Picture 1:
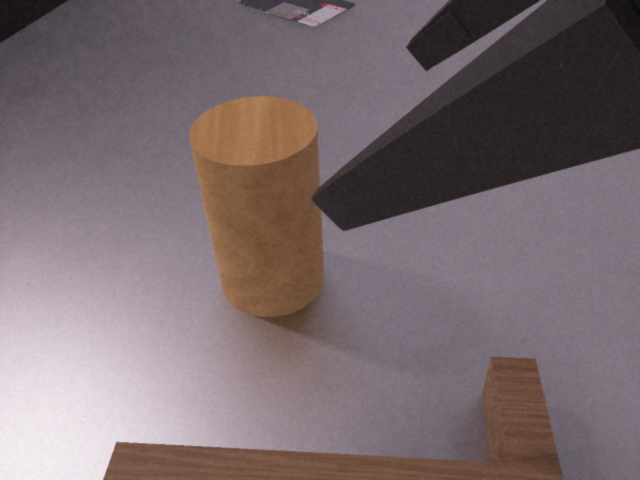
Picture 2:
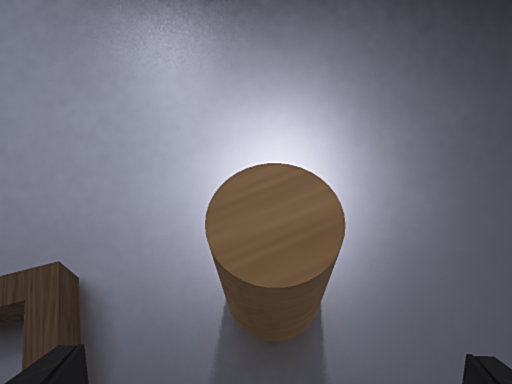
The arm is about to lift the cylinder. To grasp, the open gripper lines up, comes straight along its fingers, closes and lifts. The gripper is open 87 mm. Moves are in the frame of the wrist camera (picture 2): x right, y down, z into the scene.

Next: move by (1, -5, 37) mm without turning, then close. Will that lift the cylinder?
No.

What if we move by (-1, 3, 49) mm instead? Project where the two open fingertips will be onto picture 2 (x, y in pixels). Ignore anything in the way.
(142, 314) and (385, 319)

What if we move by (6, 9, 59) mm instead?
(168, 320) and (396, 325)

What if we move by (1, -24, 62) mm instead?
(156, 235) and (379, 238)
